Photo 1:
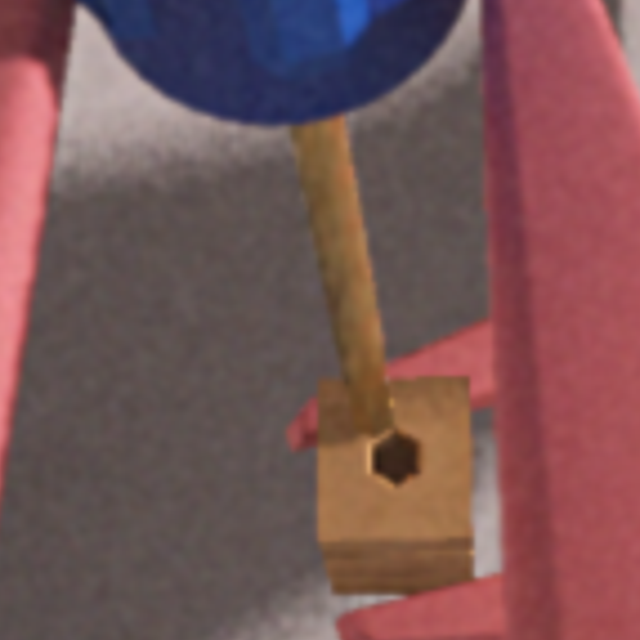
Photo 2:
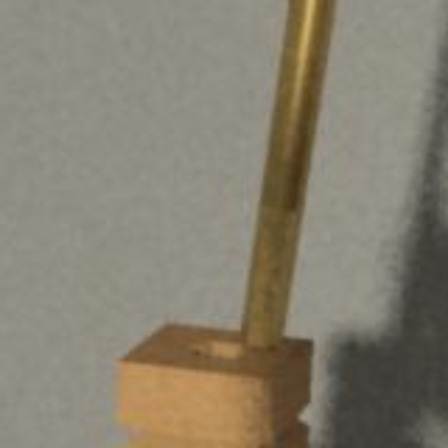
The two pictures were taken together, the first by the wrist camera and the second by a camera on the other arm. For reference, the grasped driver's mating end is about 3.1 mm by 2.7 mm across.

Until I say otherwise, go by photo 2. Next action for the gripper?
Tilt the grasped driver's back end 6° left, pivoting on its leading end. Roll it 6° clockwise, as seen from its back end. Move the grasped driver 3.0 mm left and 0.7 mm toward the camera. Then push it straight in.
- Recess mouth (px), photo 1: (394, 457)
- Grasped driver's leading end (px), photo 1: (373, 418)
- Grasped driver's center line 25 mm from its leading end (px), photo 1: (347, 286)
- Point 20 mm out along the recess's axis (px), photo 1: (387, 389)
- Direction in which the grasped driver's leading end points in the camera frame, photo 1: [0.05, 0.50, 0.86]
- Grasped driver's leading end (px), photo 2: (260, 345)
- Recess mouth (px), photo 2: (218, 350)
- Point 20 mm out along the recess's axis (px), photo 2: (227, 57)
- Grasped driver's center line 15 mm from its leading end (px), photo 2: (292, 132)
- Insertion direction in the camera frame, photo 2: [-0.05, 0.91, 0.40]
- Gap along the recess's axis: 0.3 mm
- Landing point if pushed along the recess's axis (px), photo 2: (260, 349)
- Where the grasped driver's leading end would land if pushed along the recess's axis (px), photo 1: (373, 419)

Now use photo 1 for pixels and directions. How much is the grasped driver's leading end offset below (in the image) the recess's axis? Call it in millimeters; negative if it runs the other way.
-2.6

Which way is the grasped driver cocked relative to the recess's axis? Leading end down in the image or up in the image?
Down

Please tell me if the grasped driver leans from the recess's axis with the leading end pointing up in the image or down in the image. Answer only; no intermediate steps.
Down
